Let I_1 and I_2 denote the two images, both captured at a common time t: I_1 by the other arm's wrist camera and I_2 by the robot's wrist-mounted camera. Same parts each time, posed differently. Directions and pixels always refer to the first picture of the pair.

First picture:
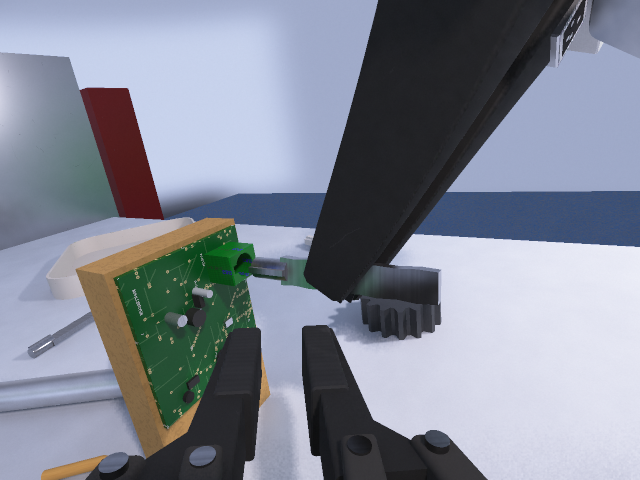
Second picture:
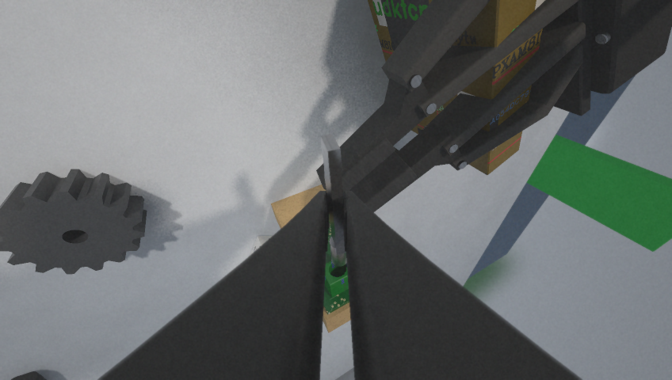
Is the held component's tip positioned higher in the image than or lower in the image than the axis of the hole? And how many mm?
Lower, 0.4 mm

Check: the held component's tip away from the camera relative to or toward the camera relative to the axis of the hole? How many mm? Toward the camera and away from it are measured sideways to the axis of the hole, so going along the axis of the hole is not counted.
Toward, 1.5 mm

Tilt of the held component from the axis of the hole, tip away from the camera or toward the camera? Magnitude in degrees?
0°

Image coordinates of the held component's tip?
x=257, y=267

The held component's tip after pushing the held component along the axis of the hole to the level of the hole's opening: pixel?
x=242, y=265

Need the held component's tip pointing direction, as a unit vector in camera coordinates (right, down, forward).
[-0.86, -0.04, 0.51]

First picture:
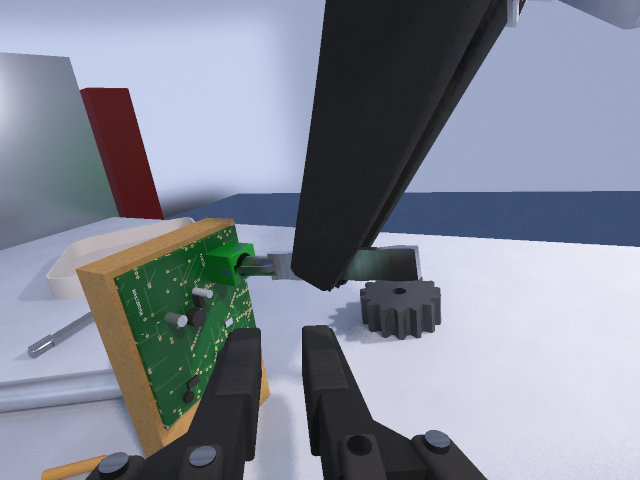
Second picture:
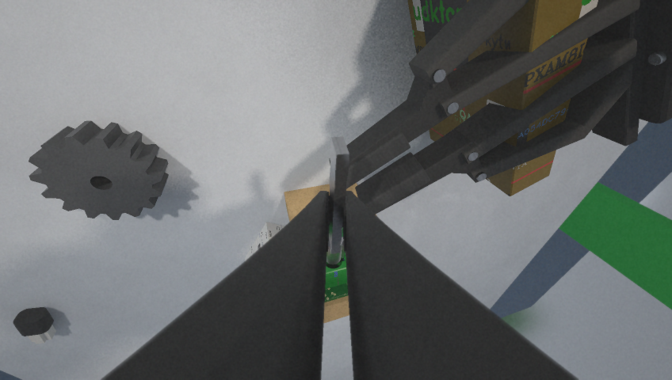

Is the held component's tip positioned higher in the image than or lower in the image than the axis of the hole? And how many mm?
Lower, 0.4 mm

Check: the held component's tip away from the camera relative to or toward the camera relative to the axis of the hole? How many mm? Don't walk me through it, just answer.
Away, 0.2 mm

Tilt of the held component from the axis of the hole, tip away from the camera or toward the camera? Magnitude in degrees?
Away, 3°

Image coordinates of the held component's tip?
x=248, y=265

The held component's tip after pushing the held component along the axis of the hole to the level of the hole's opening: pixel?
x=244, y=265

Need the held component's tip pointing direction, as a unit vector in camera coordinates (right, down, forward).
[-0.84, 0.06, 0.53]

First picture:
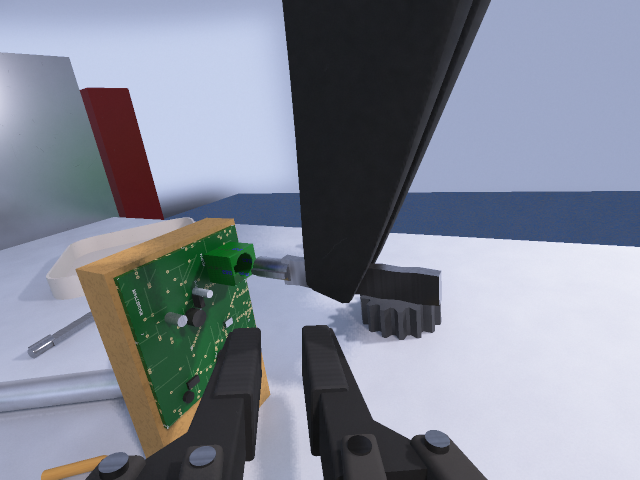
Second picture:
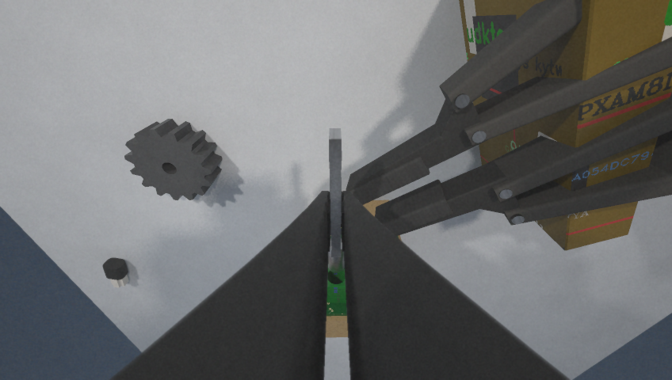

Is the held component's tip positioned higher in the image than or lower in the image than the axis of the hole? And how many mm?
0.0 mm

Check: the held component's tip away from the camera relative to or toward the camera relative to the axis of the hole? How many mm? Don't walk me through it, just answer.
0.0 mm

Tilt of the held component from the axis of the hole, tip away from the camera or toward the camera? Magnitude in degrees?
0°

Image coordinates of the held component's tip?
x=259, y=266

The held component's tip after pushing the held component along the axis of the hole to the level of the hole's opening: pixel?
x=244, y=264

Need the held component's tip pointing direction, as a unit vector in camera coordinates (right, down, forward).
[-0.86, -0.05, 0.51]

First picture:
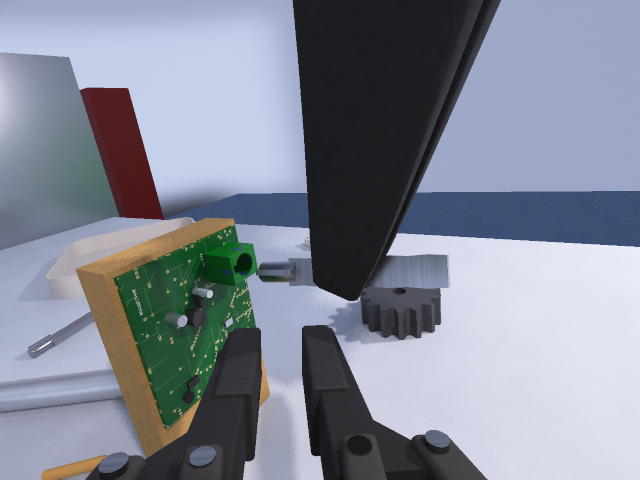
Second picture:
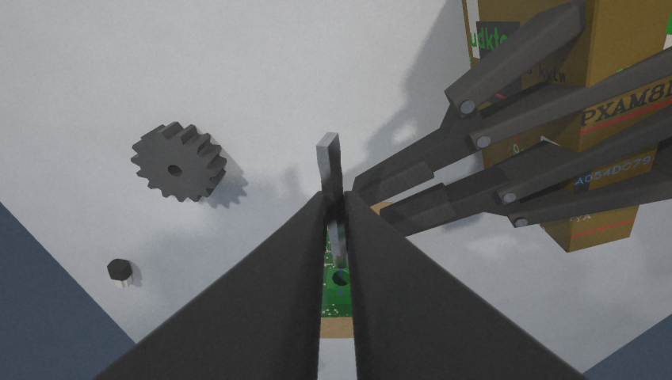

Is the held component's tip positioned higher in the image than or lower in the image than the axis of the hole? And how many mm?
Lower, 2.0 mm

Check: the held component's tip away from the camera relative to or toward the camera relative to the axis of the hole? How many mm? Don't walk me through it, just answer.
Away, 1.0 mm

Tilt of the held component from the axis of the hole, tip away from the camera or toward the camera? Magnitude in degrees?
Toward, 2°

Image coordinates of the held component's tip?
x=264, y=271

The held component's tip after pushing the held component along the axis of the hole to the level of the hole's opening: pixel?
x=245, y=269

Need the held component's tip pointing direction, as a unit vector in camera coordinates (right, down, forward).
[-0.88, 0.05, 0.47]

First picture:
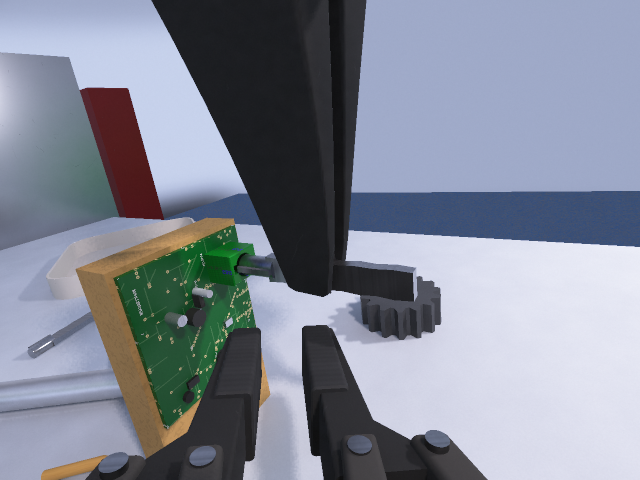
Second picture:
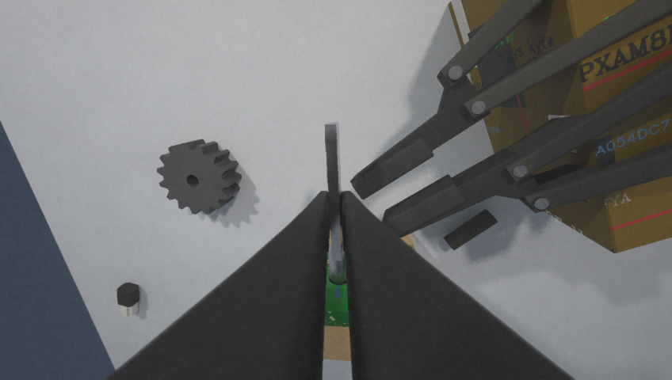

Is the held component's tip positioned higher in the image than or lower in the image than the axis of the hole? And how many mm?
Higher, 0.2 mm

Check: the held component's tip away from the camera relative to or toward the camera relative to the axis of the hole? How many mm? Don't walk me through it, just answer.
Away, 0.2 mm

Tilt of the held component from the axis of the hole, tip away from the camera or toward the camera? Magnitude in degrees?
0°

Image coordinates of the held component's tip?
x=245, y=264

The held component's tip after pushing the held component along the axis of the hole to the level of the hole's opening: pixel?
x=245, y=264

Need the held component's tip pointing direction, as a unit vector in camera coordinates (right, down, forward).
[-0.86, -0.05, 0.51]
